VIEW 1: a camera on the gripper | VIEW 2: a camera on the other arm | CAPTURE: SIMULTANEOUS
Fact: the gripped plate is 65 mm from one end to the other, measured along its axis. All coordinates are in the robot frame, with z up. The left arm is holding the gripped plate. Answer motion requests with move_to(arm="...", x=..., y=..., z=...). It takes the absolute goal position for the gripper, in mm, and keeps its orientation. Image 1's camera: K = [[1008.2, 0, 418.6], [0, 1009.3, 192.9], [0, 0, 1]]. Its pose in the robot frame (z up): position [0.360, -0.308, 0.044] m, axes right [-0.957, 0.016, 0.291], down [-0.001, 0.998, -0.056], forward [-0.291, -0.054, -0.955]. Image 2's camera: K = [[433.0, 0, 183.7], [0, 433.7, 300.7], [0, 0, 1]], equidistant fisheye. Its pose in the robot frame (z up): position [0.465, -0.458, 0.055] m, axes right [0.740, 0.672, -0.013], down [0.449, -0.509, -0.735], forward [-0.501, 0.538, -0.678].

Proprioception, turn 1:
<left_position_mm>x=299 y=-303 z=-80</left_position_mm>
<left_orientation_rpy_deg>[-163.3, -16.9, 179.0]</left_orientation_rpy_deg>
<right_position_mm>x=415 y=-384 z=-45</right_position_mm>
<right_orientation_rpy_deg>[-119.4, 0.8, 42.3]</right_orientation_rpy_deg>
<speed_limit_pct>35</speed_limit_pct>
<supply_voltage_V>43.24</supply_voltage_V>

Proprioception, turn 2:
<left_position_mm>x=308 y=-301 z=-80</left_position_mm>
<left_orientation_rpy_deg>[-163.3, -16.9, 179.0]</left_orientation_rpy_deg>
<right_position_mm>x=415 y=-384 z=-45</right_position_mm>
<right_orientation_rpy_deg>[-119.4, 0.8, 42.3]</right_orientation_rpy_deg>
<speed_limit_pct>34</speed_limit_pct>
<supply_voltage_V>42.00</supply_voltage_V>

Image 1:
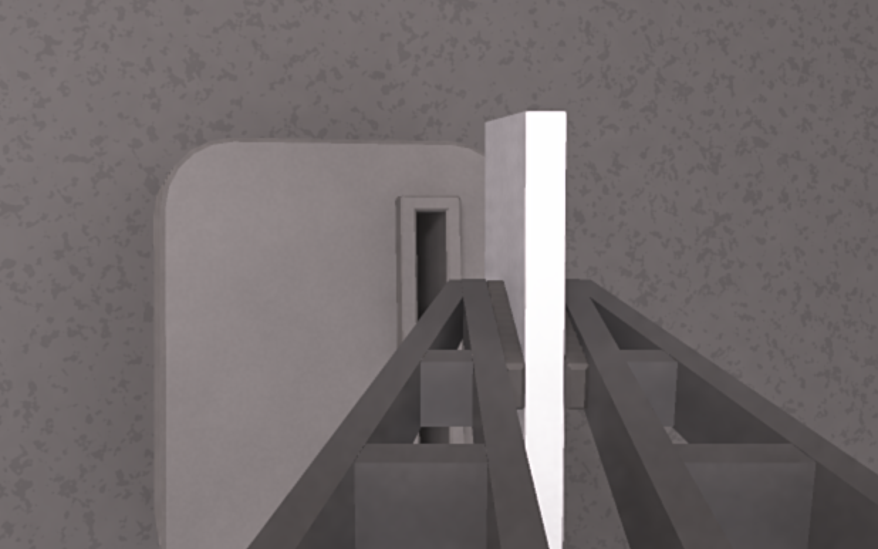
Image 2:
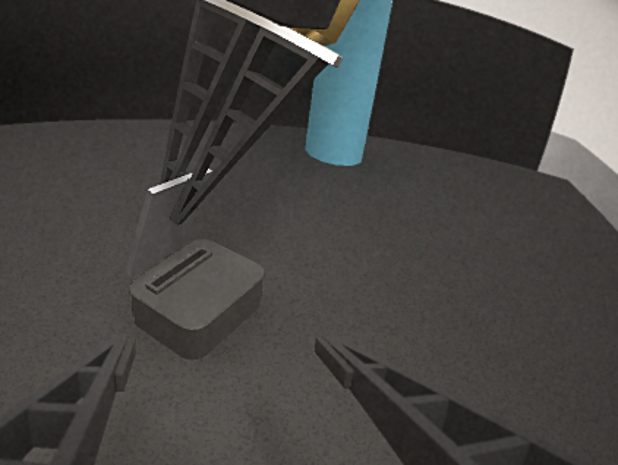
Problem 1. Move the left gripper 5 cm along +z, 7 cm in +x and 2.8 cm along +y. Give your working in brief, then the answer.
Now at x=308 y=-301 z=-80
Move by x=70 y=28 z=50
x: 308 + 70 = 378
y: -301 + 28 = -273
z: -80 + 50 = -30
Answer: move_to(arm="left", x=378, y=-273, z=-30)
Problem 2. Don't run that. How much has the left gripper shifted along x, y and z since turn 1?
x=9 y=2 z=0
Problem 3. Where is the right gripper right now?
x=415 y=-384 z=-45
